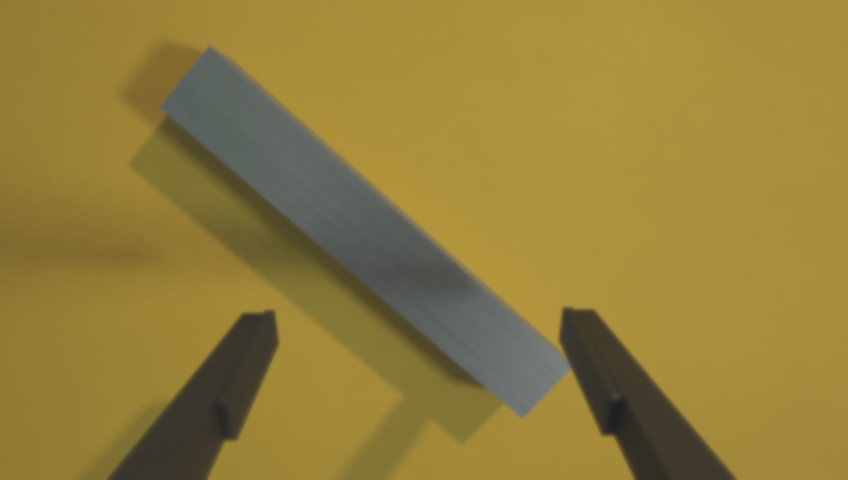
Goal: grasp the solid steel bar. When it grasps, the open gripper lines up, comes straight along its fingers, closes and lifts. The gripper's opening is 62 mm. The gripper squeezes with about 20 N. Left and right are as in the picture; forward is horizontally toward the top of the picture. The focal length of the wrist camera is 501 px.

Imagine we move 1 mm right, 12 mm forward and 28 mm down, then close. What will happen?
It's held firmly, and lifts cleanly.

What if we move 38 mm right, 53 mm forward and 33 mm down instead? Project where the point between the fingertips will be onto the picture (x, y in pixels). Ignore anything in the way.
(559, 97)

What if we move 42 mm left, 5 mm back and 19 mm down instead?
(255, 322)

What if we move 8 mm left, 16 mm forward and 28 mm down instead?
(389, 236)

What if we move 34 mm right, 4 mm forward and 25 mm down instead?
(544, 280)

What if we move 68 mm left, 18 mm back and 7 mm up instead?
(95, 420)

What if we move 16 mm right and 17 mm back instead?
(488, 396)

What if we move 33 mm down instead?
(418, 289)
